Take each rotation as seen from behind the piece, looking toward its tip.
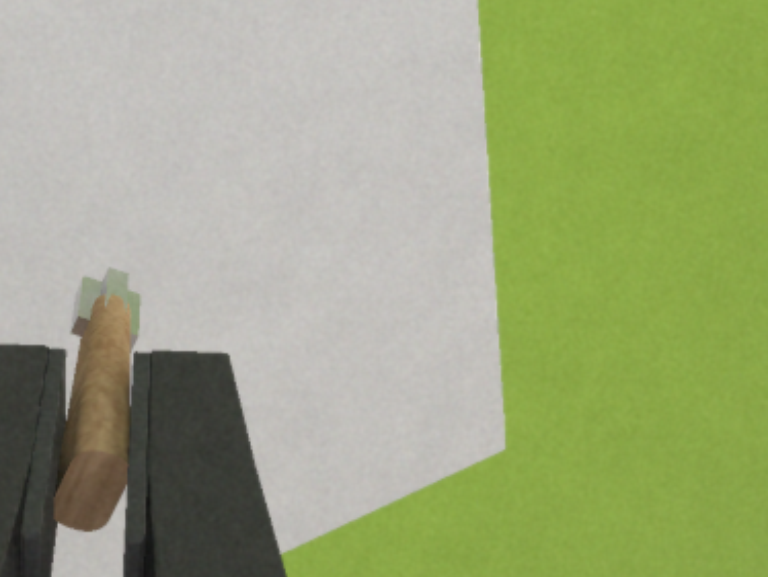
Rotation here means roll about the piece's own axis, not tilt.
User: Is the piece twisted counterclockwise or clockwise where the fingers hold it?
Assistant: clockwise

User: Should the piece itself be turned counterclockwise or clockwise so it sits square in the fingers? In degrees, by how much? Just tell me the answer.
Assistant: 19° counterclockwise
